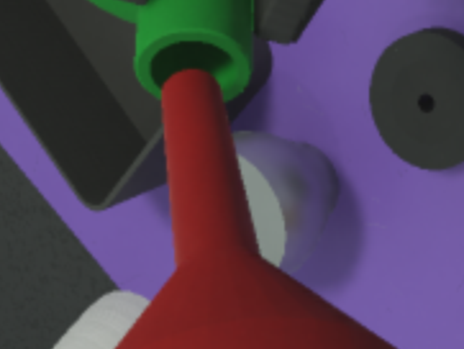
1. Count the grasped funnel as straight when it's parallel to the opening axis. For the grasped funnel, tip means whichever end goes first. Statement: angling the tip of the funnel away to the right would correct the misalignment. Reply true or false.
true
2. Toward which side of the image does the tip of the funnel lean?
Left
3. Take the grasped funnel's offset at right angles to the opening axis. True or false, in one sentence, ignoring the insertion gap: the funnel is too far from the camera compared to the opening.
True, it is too far from the camera.
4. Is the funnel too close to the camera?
No.
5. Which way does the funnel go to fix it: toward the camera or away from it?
Toward the camera, 2 mm.
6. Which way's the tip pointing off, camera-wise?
Away from the camera.
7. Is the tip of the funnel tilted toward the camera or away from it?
away
